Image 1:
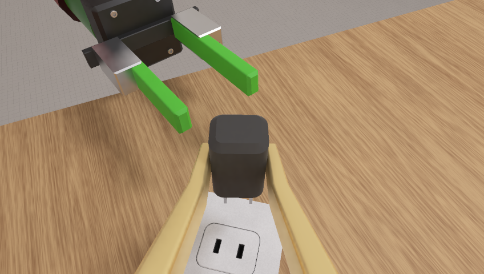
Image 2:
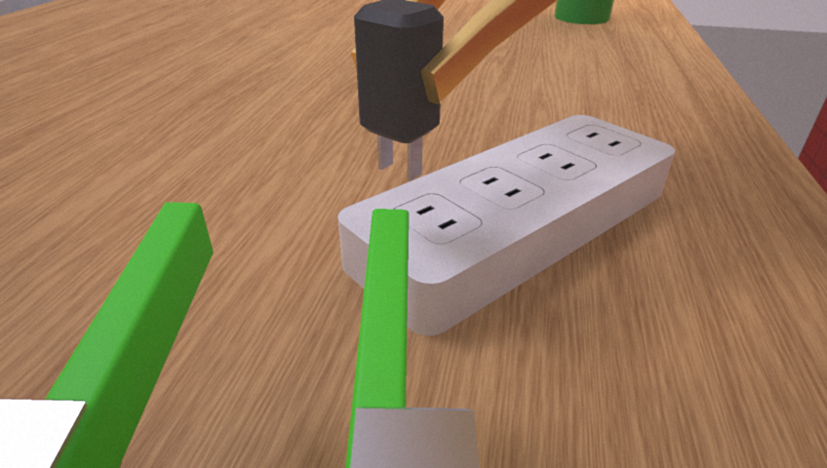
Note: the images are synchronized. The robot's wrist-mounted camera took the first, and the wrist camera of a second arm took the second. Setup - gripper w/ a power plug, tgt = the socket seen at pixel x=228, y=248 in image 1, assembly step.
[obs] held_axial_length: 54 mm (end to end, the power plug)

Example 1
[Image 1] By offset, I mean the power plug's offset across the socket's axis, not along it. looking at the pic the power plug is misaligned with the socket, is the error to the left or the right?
to the right

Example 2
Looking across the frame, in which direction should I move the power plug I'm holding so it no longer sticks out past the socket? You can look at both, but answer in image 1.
To the left.

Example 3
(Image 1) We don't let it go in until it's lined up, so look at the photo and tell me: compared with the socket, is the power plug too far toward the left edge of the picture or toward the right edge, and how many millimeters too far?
Toward the right edge, 5.1 mm

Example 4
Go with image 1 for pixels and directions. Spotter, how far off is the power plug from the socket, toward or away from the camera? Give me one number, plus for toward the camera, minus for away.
-16.2 mm

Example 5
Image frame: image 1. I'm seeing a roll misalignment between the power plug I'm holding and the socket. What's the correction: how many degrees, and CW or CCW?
12° CW

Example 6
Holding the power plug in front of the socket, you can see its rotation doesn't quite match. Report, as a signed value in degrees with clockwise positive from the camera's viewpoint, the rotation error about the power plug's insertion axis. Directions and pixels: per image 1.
-12 degrees

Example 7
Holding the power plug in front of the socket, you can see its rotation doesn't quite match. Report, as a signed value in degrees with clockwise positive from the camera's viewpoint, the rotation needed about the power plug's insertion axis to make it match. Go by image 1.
+12 degrees
